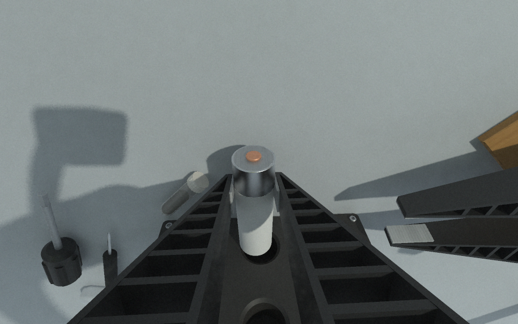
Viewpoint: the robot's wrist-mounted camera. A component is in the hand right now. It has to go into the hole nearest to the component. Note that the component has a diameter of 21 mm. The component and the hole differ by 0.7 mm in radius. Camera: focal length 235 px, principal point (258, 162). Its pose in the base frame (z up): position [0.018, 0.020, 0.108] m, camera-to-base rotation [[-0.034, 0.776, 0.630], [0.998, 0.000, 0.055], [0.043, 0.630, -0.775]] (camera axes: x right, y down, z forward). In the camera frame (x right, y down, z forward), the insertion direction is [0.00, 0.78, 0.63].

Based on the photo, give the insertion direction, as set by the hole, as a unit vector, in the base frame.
[1.00, 0.04, 0.00]
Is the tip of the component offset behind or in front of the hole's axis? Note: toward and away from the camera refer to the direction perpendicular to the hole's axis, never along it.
behind
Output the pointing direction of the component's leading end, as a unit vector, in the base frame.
[1.00, 0.04, 0.00]
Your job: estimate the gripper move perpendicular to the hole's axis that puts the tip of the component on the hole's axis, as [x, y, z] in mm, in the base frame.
[-0.1, 2.9, 2.5]
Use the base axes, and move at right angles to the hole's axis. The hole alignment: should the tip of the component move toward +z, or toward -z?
+z
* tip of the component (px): (255, 241)
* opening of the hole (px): (260, 245)
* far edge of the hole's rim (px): (259, 230)
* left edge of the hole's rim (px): (243, 245)
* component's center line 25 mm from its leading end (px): (255, 217)
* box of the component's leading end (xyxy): [239, 227, 271, 256]
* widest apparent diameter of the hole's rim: 34 px
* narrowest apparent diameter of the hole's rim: 31 px
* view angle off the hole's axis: 31 degrees
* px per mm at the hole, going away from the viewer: 1.4
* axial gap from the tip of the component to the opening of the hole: 1 mm
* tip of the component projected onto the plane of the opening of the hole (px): (255, 242)
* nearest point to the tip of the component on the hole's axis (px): (260, 244)
